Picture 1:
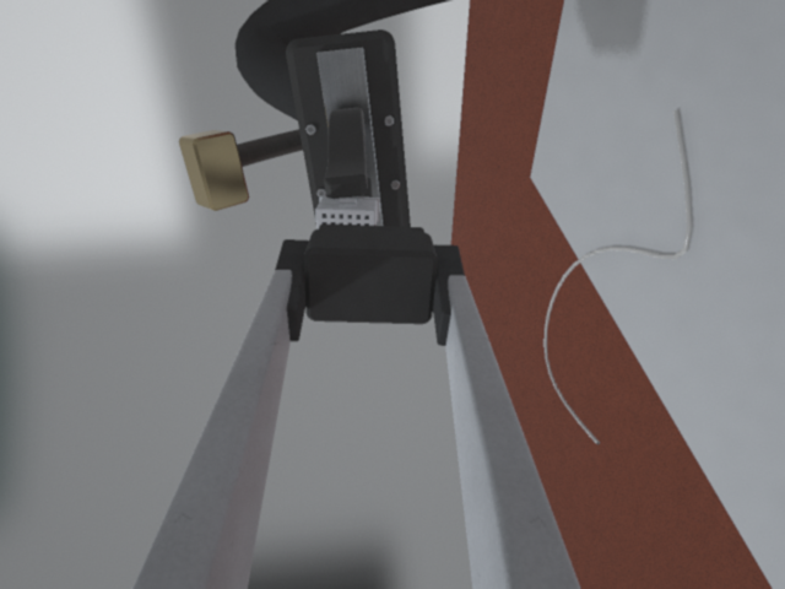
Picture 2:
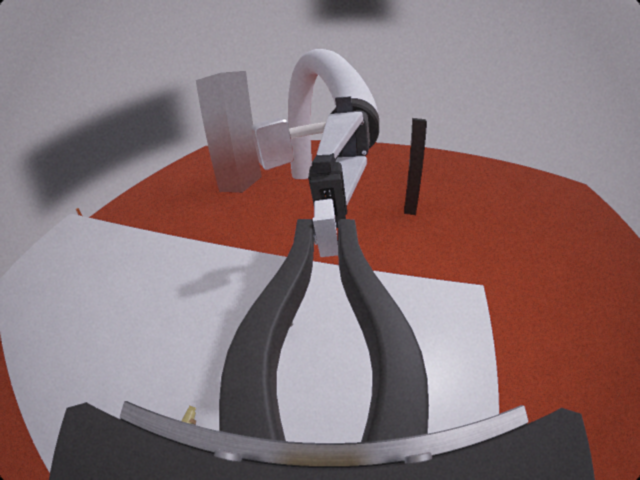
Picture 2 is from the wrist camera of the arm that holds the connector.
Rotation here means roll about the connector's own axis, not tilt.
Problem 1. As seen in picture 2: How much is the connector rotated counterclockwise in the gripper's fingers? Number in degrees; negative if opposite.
7

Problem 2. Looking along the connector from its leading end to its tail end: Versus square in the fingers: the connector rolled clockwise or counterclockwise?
clockwise

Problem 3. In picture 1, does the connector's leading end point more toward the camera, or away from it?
toward
